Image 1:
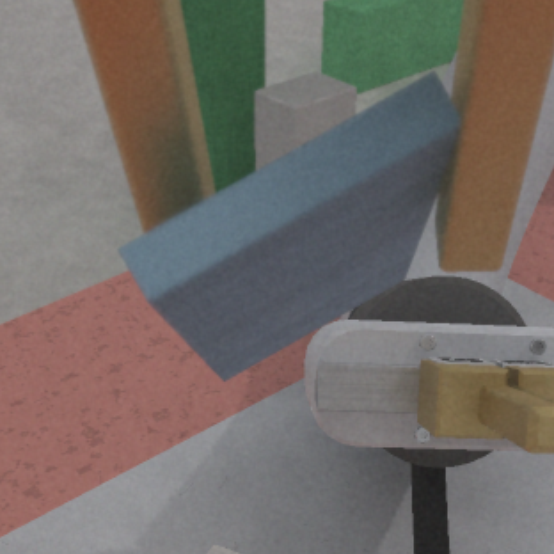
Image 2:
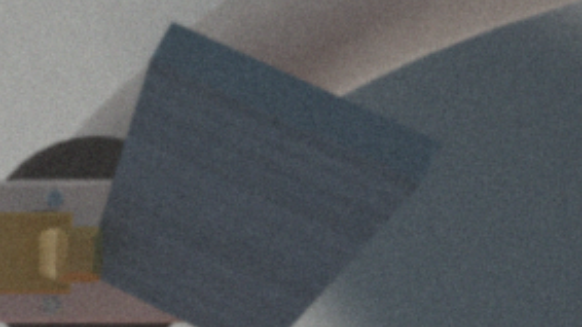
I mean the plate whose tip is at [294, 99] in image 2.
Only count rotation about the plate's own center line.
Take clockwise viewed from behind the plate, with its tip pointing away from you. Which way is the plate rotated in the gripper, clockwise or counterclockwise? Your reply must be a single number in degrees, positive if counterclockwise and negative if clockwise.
+28

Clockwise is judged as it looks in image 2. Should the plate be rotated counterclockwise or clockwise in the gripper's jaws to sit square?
Counterclockwise

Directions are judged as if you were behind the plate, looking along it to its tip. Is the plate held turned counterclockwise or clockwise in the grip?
Counterclockwise

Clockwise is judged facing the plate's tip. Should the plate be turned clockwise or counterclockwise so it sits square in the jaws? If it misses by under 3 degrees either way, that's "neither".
Counterclockwise
